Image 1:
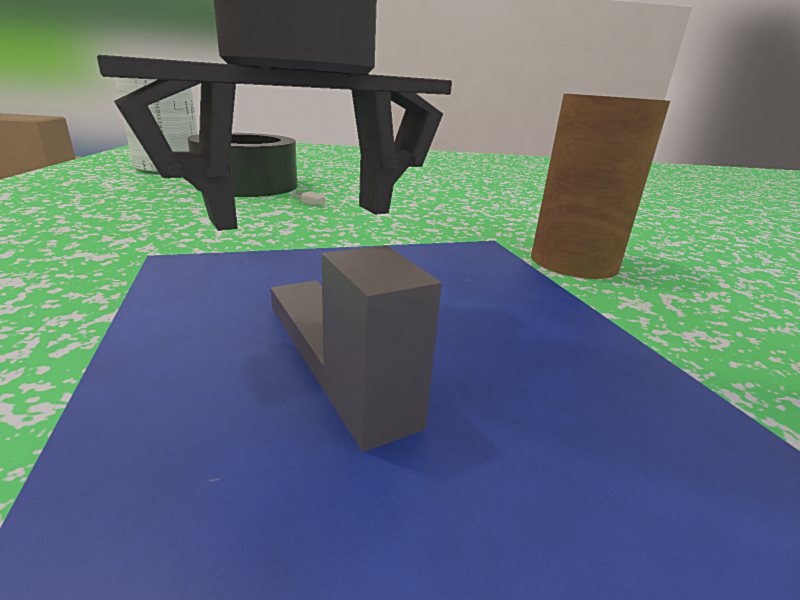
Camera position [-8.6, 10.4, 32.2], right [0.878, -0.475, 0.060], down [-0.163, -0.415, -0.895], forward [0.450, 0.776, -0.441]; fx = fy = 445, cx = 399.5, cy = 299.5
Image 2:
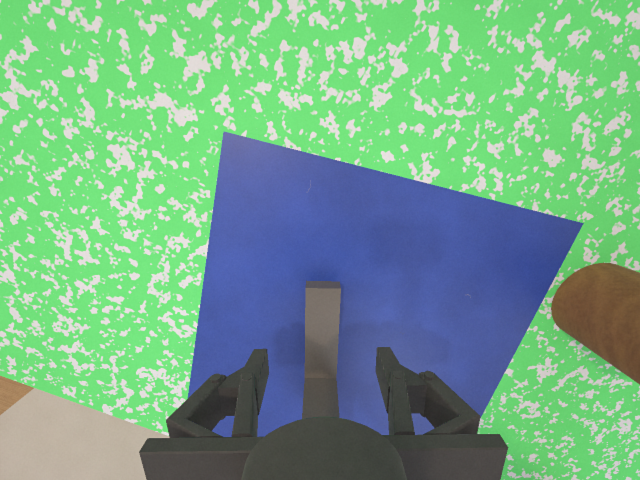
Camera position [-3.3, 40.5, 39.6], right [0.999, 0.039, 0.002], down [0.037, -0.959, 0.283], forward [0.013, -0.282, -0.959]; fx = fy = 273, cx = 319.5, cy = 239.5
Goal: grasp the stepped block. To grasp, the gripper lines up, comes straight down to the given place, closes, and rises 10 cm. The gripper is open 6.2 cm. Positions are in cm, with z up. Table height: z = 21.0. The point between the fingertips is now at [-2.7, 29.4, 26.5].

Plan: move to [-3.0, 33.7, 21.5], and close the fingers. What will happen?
The fingers miss it, and close on air.
